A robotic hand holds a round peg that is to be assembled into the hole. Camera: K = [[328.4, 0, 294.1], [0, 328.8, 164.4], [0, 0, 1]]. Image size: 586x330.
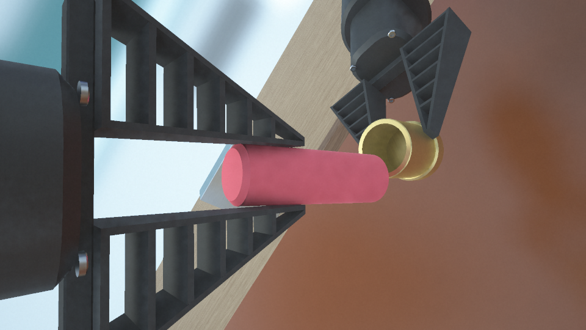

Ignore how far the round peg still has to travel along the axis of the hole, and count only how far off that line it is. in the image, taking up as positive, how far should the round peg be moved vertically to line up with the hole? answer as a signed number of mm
+15 mm
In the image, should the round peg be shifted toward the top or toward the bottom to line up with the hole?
Toward the top
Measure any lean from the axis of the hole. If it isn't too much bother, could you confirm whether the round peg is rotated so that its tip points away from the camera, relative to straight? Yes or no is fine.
No
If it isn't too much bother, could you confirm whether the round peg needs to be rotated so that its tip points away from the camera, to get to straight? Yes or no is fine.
Yes
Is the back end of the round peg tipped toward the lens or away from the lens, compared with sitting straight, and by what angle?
Away from the lens, 9.9°
